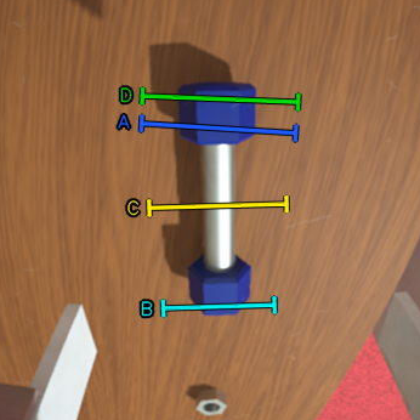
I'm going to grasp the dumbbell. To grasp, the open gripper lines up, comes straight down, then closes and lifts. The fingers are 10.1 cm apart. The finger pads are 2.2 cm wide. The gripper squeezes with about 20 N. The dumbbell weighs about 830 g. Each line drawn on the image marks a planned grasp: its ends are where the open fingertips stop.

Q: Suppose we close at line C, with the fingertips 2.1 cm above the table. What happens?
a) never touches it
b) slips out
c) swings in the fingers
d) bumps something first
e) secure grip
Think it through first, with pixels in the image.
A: Open fingertips: (149, 207) and (286, 204)
Way in: clear.
The fingers overlap it by 1.3 cm from their tips.
Width at the pads: 2.3 cm
Once gripped, the pads press on it head-on.
Weight: about 830 g
Center of mass: (218, 206), 0.1 cm horizontally from the middle of where it's gripped
The pads can hold that.
Answer: e
